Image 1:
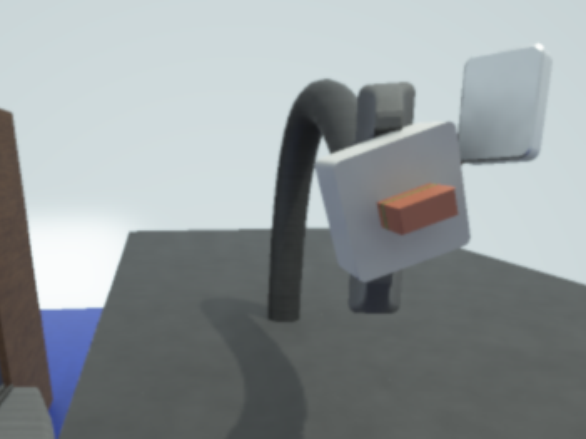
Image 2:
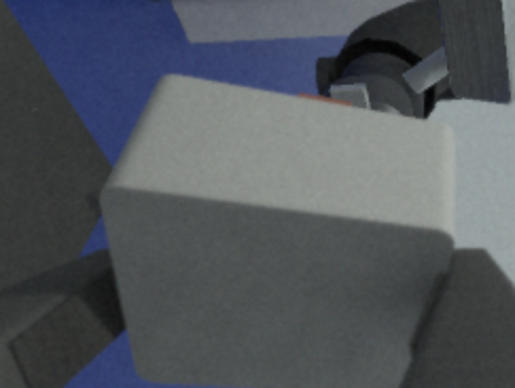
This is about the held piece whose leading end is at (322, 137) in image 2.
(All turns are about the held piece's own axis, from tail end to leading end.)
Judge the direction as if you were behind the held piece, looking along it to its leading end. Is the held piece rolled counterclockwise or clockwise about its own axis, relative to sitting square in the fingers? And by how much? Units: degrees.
Clockwise, 19°
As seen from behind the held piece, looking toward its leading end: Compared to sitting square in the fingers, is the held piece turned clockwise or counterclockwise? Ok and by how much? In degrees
Clockwise, 19°
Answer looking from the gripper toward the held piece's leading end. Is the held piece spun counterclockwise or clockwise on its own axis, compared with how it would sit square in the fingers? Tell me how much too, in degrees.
Clockwise, 19°
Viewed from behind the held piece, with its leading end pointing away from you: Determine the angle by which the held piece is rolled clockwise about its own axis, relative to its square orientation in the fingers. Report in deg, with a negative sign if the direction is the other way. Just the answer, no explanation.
19
